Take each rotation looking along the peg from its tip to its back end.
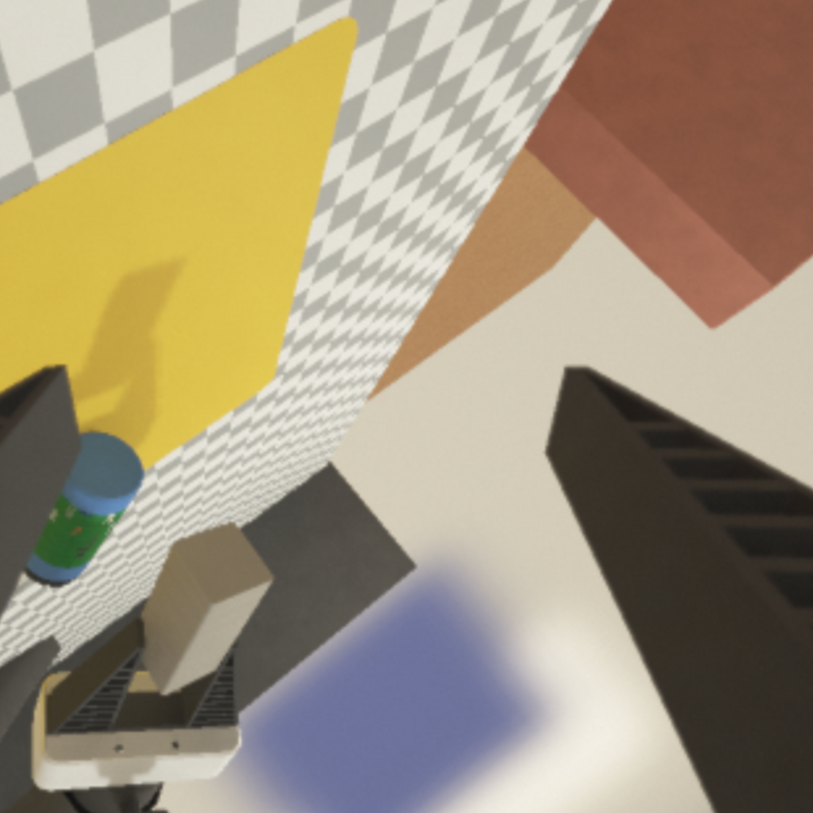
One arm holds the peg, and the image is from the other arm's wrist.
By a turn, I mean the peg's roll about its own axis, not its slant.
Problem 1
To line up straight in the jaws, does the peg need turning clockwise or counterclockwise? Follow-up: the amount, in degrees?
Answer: 24° clockwise
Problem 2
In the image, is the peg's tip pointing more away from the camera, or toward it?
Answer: Toward
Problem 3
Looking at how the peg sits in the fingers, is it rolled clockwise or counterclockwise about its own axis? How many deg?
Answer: 24° counterclockwise
